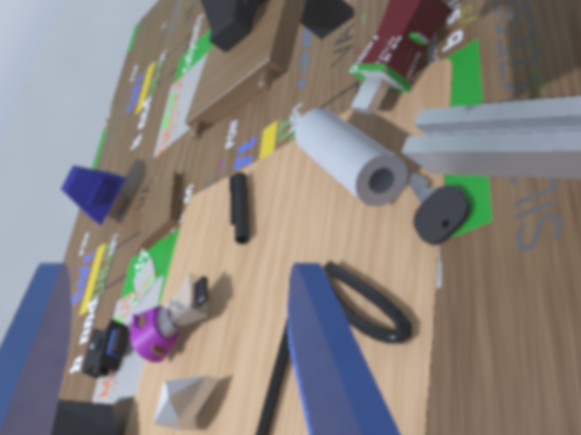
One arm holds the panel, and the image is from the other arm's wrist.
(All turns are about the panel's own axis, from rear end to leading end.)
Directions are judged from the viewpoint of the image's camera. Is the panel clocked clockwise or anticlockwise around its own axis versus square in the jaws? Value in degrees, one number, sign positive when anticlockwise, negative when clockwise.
2

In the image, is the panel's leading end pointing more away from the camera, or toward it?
toward
